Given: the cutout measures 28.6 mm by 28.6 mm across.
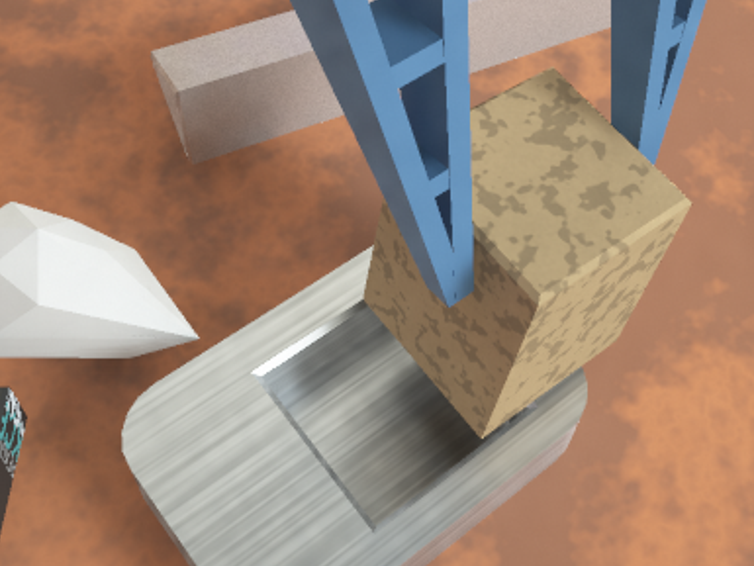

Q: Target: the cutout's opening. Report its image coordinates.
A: (396, 390)
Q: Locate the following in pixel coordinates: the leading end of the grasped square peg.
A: (490, 322)
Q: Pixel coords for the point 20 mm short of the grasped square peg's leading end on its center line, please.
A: (517, 250)
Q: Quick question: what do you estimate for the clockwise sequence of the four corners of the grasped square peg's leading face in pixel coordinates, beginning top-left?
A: (369, 302), (499, 225), (607, 341), (480, 434)
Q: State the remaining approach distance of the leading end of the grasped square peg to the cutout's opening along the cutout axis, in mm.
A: 3 mm
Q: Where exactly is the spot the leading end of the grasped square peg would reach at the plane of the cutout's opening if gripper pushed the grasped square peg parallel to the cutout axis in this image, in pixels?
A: (488, 330)
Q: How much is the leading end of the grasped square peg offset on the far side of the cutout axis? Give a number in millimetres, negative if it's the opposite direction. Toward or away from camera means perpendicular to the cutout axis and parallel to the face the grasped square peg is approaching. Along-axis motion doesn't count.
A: +12
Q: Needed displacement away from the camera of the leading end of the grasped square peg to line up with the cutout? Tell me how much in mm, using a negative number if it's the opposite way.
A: -12
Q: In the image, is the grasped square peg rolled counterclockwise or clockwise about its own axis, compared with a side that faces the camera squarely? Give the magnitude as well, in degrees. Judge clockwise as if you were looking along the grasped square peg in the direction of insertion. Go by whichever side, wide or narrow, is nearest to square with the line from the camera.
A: 32° clockwise
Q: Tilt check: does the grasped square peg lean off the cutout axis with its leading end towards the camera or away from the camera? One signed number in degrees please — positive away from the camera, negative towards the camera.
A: -5
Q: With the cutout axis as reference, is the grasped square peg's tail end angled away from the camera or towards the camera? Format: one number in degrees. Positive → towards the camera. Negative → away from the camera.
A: -5
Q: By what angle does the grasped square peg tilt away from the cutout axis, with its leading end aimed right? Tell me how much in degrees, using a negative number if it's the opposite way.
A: -4
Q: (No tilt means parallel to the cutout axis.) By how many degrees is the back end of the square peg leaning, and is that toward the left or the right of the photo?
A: 4°, toward the right.
